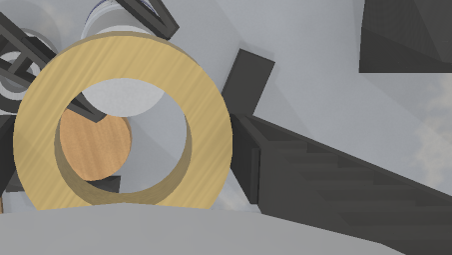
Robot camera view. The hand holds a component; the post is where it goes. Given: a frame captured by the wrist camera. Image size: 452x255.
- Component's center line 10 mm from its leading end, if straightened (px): [123, 145]
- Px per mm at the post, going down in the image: 3.6
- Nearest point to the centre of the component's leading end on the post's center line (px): [123, 97]

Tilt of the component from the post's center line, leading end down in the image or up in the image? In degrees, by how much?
Down, 3 deg

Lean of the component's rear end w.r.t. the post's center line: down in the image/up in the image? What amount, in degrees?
Up, 3 deg
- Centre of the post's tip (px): [123, 72]
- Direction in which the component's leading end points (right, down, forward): [-0.02, -0.24, 0.97]
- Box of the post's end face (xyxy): [76, 25, 169, 116]
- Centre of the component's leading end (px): [123, 132]

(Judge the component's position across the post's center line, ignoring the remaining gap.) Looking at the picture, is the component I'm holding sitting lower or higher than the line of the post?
lower

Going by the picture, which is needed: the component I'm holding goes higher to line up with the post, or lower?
higher
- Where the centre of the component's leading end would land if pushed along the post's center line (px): [123, 102]
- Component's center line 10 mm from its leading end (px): [123, 142]

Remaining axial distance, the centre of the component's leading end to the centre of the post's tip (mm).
Unclear when looking along the axis: about 22 to 42 mm. A look from the side would help.
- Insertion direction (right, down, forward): [-0.02, -0.30, 0.96]
